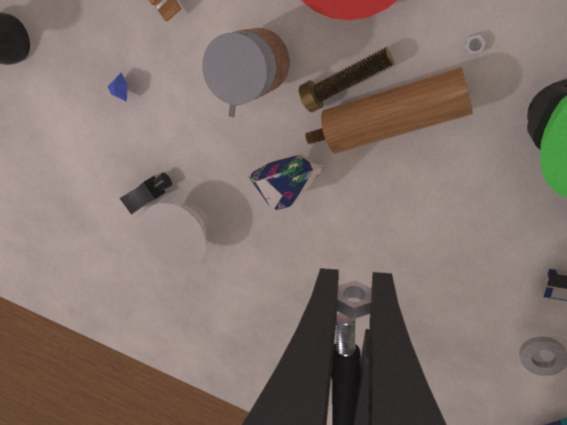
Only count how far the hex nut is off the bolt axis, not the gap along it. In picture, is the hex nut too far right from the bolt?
Yes
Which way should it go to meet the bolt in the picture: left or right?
Left
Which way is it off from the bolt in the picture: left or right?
Right
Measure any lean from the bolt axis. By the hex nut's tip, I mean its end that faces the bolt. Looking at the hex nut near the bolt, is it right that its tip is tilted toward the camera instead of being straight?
No
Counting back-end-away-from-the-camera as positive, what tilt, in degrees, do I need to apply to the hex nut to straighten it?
7.1 degrees
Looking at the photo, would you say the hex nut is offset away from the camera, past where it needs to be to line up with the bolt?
Yes
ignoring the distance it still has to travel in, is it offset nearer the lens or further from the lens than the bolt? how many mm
further from the lens, 0.7 mm
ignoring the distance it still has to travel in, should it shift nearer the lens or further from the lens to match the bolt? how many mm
nearer the lens, 0.7 mm
